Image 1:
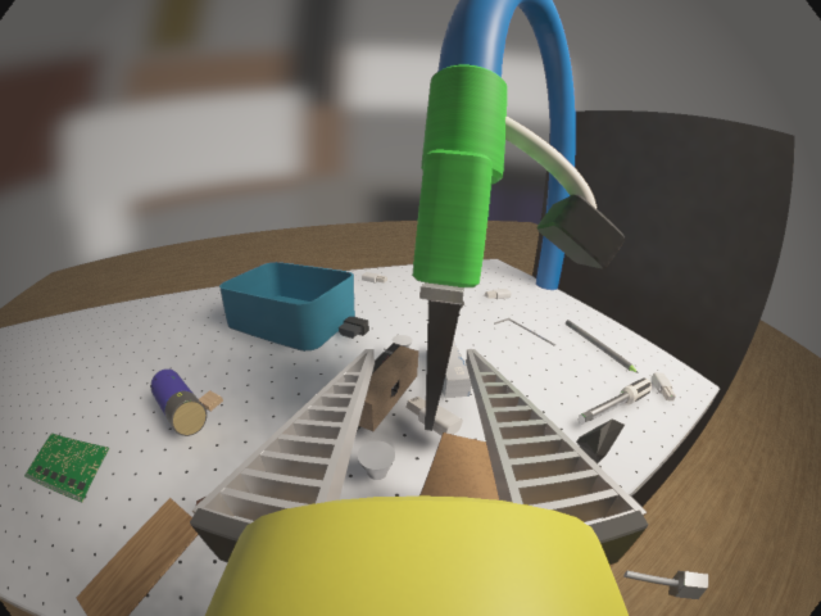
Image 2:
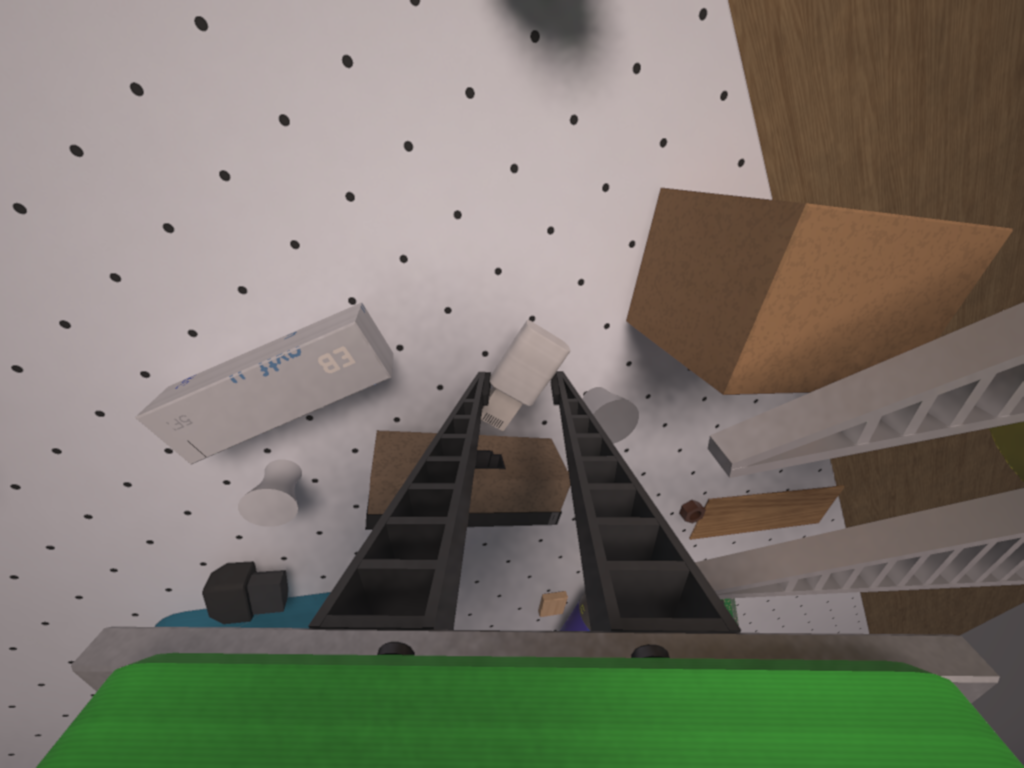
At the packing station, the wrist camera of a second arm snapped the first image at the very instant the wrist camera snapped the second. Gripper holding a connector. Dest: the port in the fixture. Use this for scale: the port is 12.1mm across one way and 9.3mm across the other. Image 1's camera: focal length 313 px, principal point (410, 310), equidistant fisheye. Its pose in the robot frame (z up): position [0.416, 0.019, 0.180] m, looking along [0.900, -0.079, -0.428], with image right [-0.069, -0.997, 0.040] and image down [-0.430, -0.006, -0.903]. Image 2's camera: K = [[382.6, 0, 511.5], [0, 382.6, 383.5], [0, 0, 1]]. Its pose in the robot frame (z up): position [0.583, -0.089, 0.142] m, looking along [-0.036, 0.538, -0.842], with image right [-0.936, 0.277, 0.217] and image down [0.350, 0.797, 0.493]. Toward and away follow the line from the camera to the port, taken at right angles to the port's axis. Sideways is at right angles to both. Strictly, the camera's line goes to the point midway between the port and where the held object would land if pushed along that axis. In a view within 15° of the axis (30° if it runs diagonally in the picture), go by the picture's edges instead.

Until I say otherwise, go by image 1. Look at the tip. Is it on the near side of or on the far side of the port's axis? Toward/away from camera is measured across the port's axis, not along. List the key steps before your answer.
Image 1: tip at (411, 401), port at (395, 388)
Image 2: tip at (490, 420), port at (486, 461)
Let g be the gap along the axis, d the offset away from image 1's camera, and s the offset downward in image 1
s ≈ 5.4 mm
In image 1 it looks 14.9 mm out along the axis: 0.94 g + 0.35 d = 14.9
In image 2 it looks -2.3 mm across the axis (right is positive): -0.9 d + 0.43 s = -2.3
Solving: g = 13.9 mm, d = 5.1 mm
Answer: far side
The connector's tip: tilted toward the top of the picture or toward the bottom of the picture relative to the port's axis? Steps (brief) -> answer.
Tip at (411, 401)
30 mm back along its center line: (442, 421)
If it were straight, that would be at (449, 414)
The difference has a component of 9.0 px toward the bottom of the picture
At about 1.4 px/mm, that's 9.0 / 1.4 = 6.4 mm
Its rear end leans asin(6.4 / 30) = 12° that way, so its tip points toward the top of the picture
Answer: up
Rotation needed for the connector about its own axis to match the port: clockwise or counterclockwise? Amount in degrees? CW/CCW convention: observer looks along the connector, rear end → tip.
counterclockwise, 14°
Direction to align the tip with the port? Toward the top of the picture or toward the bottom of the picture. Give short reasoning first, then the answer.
Tip at (411, 401), port at (395, 388)
Gap along the axis ≈ 14.0 mm
Pushed straight in, it lands at (395, 395)
Its miss has a component of 7.1 px toward the bottom of the picture
Scale that way ≈ 1.31 px/mm
Offset = 7.1 / 1.31 = 5.4 mm
Answer: up
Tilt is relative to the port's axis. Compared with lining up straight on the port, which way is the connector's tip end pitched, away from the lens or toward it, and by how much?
Away from the lens, 15°
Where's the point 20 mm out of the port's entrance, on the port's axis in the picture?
(419, 396)
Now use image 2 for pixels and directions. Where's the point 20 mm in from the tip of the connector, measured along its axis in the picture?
(517, 380)
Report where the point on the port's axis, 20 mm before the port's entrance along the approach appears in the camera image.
(496, 418)
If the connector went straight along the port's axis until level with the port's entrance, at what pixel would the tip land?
(483, 448)
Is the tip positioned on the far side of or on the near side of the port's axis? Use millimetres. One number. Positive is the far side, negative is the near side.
7.1
